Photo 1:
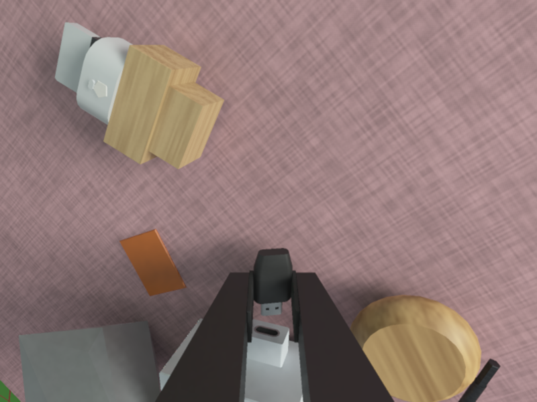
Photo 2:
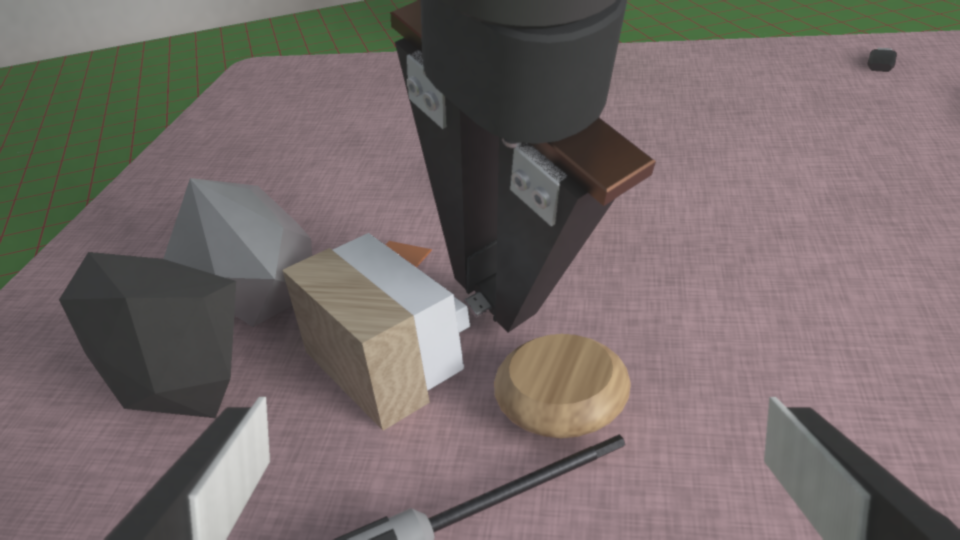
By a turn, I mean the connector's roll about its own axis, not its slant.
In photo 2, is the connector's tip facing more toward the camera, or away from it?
toward
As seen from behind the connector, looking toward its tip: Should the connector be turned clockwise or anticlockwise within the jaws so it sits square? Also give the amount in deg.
10.3° clockwise
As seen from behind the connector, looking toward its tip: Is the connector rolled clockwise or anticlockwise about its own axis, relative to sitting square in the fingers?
anticlockwise
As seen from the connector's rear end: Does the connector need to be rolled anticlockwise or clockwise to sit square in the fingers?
clockwise
